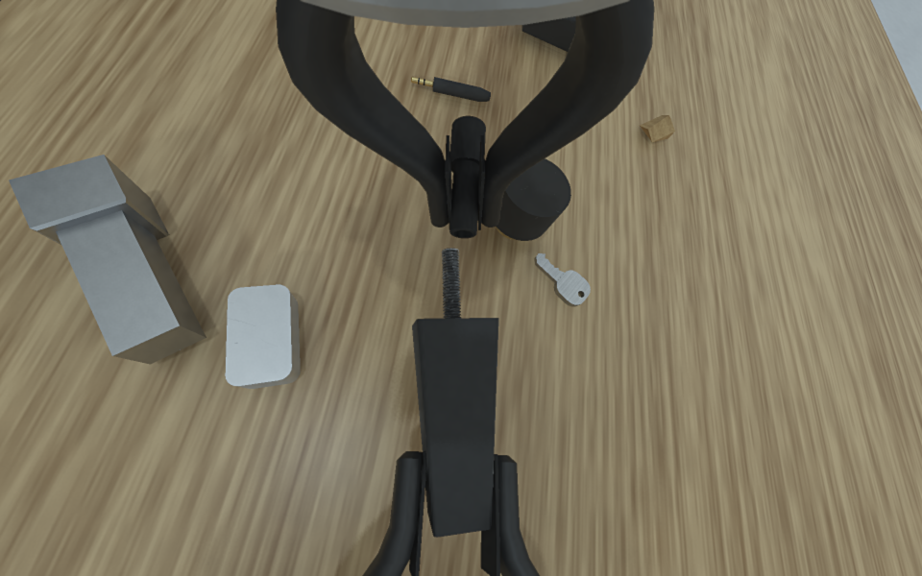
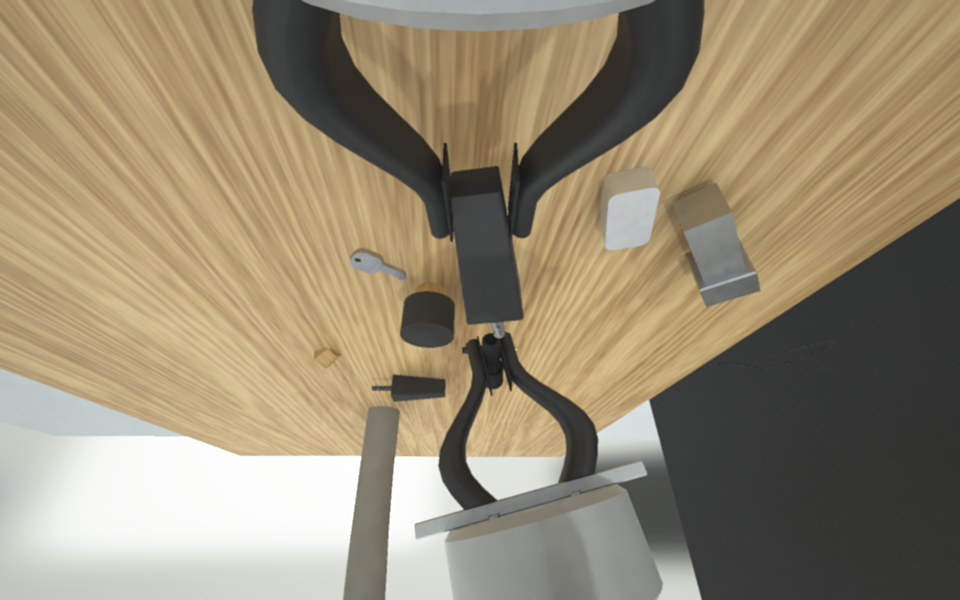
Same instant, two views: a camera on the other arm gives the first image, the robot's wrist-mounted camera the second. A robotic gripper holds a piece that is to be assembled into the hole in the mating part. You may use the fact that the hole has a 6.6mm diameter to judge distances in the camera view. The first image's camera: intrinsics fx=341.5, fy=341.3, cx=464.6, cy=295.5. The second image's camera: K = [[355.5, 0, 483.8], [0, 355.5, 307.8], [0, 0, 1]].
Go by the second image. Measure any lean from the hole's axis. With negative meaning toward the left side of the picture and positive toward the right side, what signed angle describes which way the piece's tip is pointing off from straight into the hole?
+4.8°
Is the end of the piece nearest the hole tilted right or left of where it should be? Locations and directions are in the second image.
right
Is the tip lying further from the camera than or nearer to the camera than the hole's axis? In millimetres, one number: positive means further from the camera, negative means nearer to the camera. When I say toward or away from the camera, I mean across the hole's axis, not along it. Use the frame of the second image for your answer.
-1
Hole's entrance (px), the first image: [463, 234]
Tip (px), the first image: [450, 250]
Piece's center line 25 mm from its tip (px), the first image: [452, 327]
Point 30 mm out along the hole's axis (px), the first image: [458, 323]
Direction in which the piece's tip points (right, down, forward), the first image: [-0.03, -0.98, 0.17]
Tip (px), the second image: [499, 333]
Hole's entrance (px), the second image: [490, 339]
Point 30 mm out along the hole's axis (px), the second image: [488, 299]
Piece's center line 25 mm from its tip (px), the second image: [493, 298]
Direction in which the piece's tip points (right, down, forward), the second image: [0.13, 0.65, 0.75]
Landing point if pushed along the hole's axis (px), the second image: [499, 341]
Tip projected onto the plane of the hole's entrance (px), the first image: [451, 231]
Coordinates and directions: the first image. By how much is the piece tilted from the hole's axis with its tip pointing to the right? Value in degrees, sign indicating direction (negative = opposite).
-4.8
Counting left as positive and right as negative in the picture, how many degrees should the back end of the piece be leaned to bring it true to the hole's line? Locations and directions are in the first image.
4.8°
